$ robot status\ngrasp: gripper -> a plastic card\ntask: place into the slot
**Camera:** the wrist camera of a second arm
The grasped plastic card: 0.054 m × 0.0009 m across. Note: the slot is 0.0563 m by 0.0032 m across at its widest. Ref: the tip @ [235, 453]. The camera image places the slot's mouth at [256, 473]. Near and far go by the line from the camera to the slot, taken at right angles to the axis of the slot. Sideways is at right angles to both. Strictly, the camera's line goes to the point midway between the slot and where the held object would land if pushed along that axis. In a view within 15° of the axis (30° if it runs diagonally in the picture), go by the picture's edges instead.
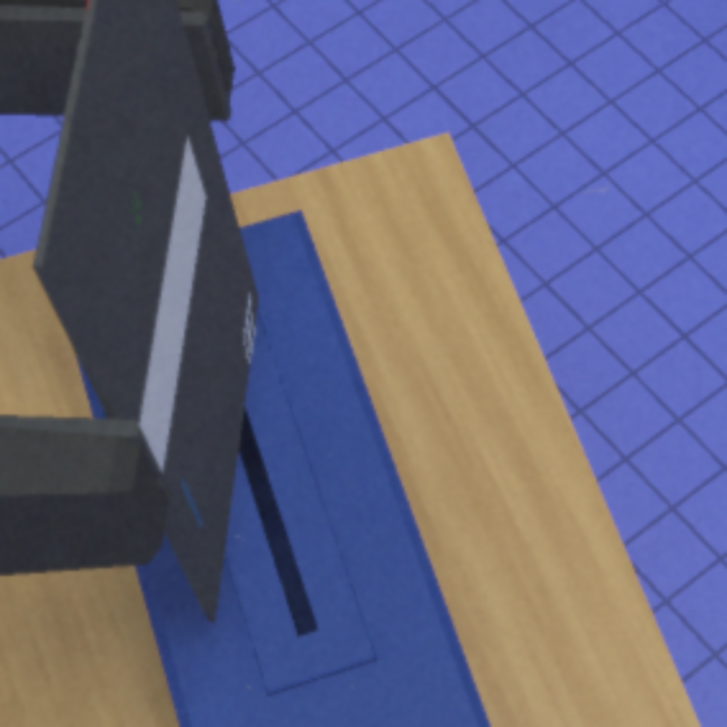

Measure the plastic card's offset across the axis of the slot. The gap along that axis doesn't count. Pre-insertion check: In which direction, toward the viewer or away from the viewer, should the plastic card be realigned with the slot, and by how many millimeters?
Away from the viewer, 1.5 mm
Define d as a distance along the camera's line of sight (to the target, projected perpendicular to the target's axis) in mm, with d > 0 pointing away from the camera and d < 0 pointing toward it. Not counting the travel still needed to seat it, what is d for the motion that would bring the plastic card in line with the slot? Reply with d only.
1.5
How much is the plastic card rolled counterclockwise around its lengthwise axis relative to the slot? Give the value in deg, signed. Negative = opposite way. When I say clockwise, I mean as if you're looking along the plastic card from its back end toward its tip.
-22
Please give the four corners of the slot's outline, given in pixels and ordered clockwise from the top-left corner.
[199, 329], [218, 324], [318, 630], [298, 637]
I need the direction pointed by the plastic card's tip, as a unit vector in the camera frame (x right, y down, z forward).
[0.00, 0.41, 0.91]
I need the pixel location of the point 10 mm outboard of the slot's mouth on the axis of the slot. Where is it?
[245, 442]
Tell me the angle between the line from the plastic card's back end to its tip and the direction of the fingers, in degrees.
90
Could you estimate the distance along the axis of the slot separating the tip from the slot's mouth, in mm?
10.5
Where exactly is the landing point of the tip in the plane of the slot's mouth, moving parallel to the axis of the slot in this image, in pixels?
[247, 485]
